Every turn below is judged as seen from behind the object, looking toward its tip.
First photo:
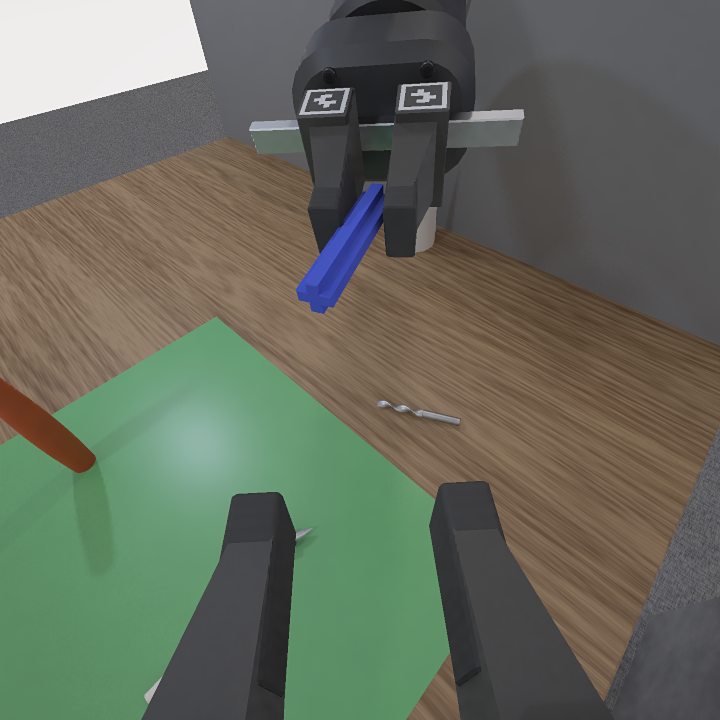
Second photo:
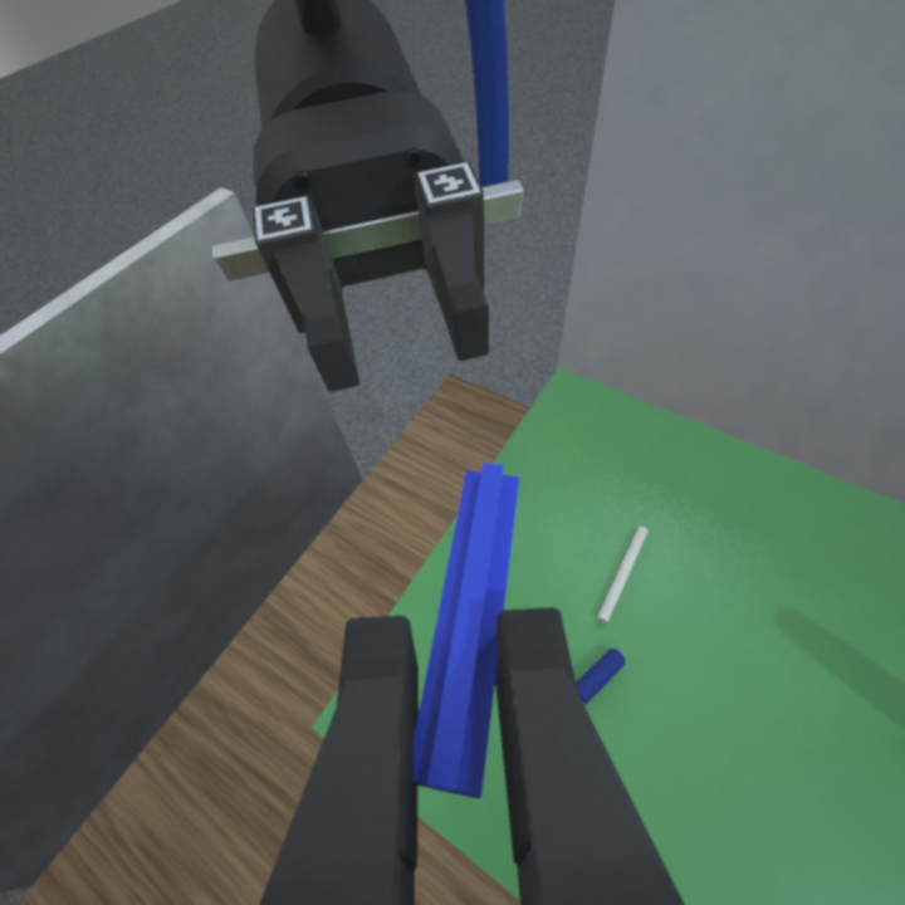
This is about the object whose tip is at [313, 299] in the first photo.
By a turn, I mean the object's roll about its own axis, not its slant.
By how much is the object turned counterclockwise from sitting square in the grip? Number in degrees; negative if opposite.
1.0
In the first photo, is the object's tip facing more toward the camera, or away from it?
toward
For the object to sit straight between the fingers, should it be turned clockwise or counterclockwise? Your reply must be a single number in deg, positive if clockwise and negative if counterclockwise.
1.0
